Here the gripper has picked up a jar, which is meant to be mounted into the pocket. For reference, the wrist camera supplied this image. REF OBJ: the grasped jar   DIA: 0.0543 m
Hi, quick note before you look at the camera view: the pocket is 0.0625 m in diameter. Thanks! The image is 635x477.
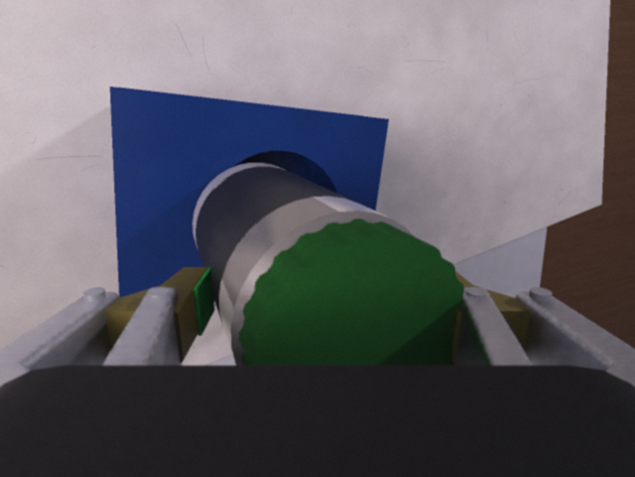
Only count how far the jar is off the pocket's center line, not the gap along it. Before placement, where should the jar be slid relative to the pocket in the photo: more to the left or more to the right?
It should be slid more to the right.

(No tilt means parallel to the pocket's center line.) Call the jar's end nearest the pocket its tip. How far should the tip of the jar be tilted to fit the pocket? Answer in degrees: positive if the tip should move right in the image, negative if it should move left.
+4°
